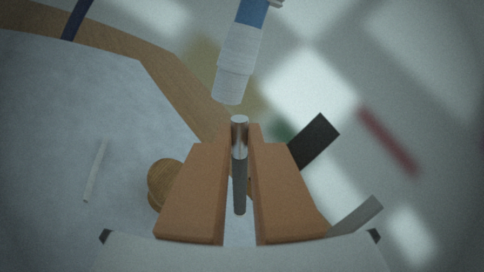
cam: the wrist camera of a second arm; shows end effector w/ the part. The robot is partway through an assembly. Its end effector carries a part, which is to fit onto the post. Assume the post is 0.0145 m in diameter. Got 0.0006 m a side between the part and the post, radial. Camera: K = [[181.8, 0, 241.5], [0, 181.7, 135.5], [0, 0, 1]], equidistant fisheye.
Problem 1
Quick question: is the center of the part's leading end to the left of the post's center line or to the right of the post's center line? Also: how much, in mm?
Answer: 10 mm left

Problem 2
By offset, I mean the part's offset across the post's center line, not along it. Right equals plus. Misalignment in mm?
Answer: -10 mm

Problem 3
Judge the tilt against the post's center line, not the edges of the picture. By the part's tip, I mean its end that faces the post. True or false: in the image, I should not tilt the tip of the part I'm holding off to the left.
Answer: True

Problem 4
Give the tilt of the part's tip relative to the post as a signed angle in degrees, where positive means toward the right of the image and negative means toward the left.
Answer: -15.9°

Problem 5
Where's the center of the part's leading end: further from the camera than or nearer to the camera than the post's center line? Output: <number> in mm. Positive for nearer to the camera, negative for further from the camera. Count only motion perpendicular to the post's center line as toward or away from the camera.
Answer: +1

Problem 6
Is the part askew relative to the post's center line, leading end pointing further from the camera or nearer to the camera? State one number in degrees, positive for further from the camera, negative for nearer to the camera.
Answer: +0.9
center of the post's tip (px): (239, 118)
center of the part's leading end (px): (226, 98)
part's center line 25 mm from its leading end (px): (234, 67)

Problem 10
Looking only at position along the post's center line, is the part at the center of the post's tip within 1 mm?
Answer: no
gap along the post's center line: 18 mm
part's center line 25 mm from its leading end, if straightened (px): (225, 66)
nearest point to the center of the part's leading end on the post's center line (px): (239, 97)
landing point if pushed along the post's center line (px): (226, 119)
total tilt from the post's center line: 15.9°
